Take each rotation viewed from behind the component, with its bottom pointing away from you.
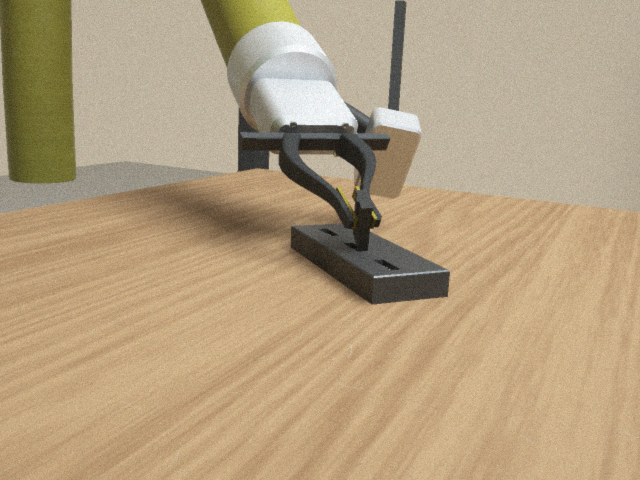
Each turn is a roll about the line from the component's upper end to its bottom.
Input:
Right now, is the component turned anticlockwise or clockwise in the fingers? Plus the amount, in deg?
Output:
Clockwise, 15°
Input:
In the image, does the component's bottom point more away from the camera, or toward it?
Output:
Away
